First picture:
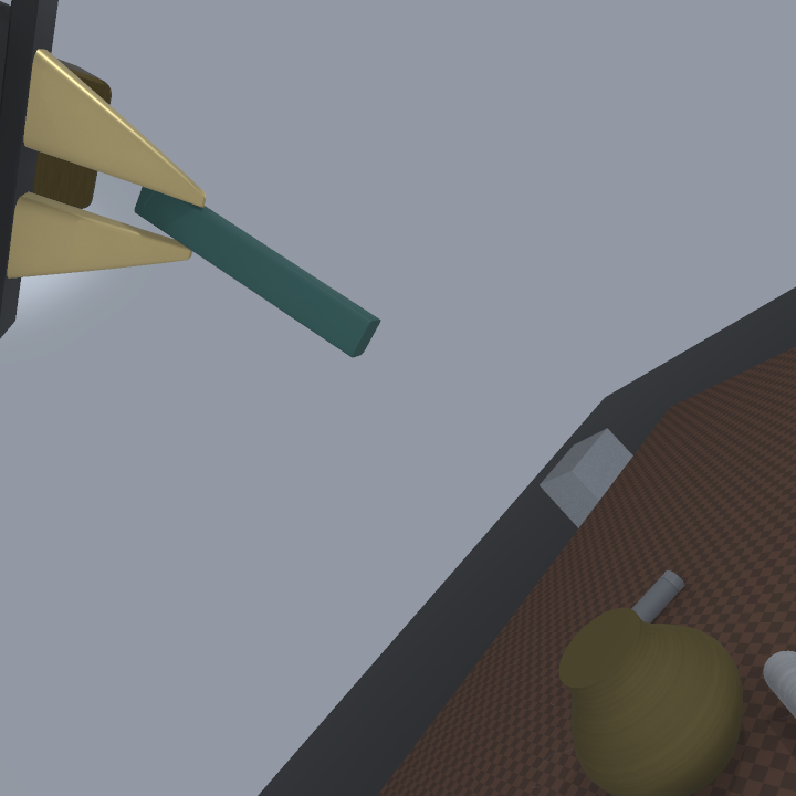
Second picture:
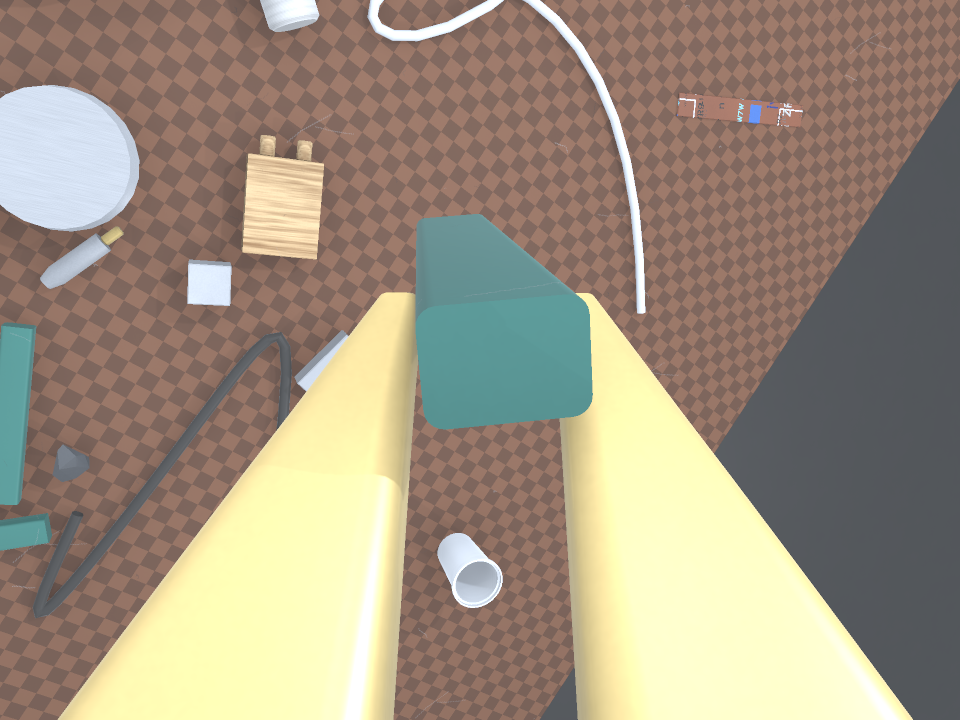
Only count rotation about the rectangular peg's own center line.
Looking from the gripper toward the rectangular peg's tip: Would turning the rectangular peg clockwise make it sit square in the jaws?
Yes
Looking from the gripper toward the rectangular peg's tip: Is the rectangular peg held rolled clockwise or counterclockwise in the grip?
Counterclockwise
